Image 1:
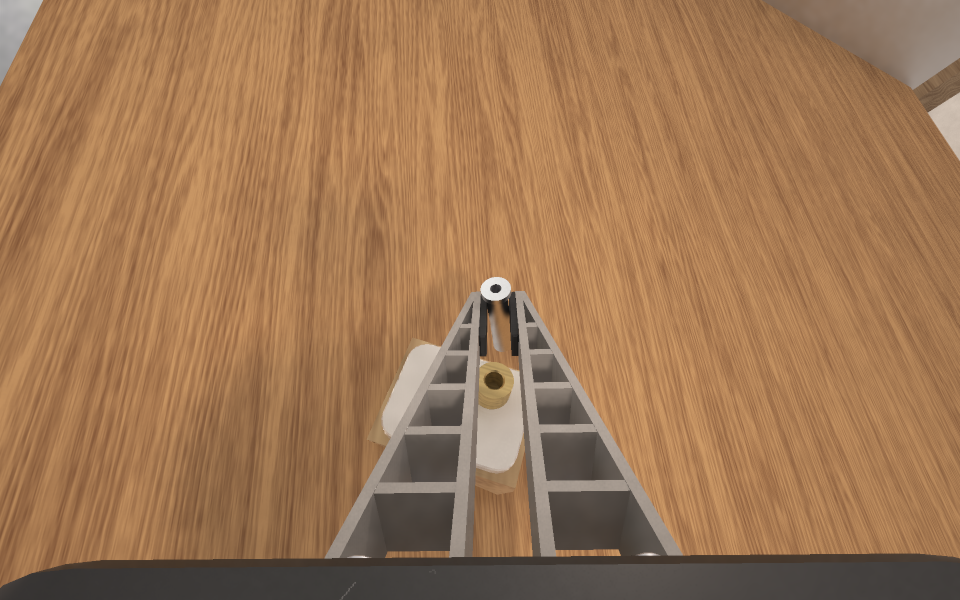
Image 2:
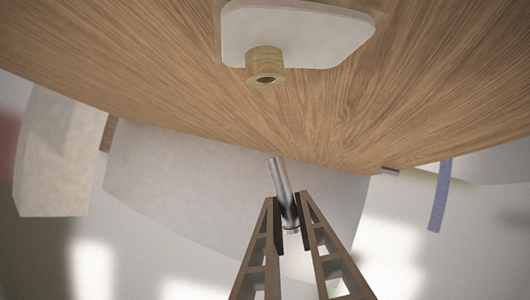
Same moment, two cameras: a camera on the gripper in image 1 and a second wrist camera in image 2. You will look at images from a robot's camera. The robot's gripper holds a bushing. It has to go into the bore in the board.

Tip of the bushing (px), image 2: (273, 157)
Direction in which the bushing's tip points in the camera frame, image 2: [-0.28, -0.96, 0.00]
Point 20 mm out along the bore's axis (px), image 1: (500, 358)
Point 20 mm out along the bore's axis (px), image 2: (270, 127)
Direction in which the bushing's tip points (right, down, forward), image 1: [0.09, 0.59, 0.80]
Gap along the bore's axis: 31.8 mm
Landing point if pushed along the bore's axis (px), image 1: (493, 380)
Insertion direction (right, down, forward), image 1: [-0.10, 0.54, 0.84]
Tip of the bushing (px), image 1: (502, 343)

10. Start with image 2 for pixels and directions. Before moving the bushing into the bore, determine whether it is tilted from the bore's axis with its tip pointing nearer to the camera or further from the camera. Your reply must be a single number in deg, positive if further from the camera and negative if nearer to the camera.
-3
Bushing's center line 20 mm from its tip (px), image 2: (287, 204)
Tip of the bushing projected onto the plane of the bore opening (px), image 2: (267, 80)
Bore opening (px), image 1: (494, 379)
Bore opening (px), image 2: (266, 80)

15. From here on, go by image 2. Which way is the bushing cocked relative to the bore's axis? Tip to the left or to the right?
Left
